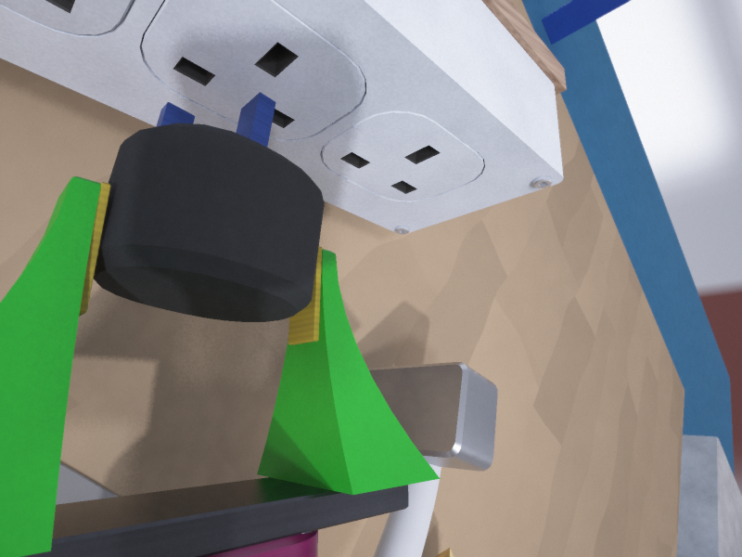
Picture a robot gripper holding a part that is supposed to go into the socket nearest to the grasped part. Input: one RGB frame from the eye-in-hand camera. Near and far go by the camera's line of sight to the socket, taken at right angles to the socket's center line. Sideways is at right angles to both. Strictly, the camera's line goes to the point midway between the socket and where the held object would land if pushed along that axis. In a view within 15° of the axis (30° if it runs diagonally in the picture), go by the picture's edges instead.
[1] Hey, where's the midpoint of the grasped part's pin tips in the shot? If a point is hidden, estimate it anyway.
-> (241, 118)
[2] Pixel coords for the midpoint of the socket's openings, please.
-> (258, 77)
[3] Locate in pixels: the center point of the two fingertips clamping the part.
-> (219, 226)
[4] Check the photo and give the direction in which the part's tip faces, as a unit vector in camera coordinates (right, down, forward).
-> [0.08, -0.94, 0.34]
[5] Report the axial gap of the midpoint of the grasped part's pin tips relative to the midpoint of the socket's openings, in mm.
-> 8.6 mm
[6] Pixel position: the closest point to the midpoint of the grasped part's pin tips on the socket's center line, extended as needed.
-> (253, 108)
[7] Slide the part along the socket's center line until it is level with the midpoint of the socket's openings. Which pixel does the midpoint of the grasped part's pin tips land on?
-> (246, 87)
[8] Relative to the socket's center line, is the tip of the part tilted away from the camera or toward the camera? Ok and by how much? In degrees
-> away, 1 degree
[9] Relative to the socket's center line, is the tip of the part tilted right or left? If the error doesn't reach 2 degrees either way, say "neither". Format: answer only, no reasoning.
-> right
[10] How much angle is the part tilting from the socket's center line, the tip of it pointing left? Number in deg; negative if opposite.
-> -2
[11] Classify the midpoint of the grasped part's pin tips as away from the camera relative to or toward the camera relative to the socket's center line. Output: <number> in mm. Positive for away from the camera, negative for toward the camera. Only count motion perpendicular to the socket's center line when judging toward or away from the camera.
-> 4.7
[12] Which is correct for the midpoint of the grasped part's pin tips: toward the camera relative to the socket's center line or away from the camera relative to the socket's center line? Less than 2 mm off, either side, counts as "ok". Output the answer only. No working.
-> away
